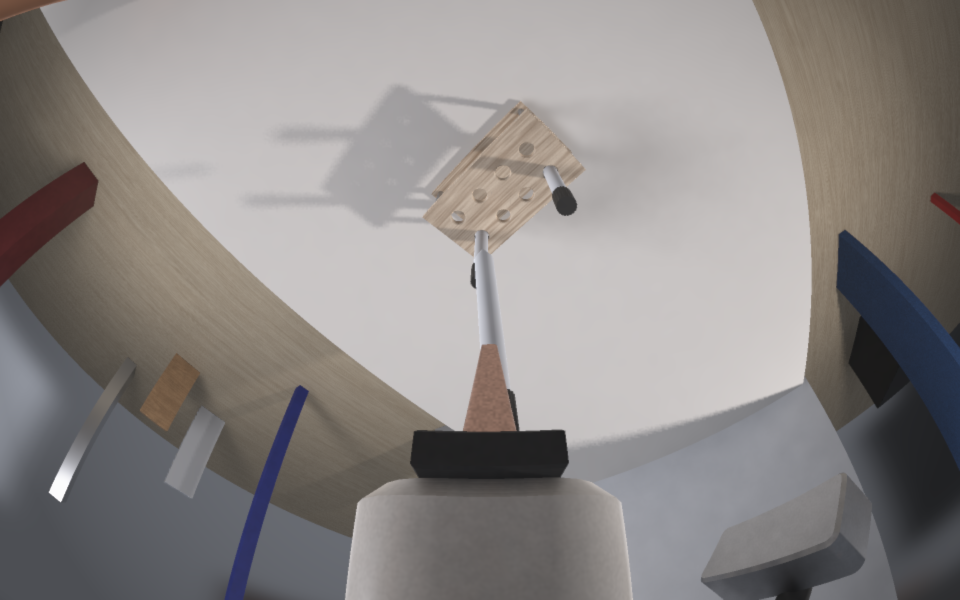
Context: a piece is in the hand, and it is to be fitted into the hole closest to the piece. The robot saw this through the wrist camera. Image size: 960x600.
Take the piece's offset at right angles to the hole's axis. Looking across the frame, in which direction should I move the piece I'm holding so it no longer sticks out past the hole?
To the left.
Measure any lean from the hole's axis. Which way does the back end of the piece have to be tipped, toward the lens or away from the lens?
Toward the lens
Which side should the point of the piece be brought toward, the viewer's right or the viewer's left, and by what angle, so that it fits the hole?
The viewer's right, 4°
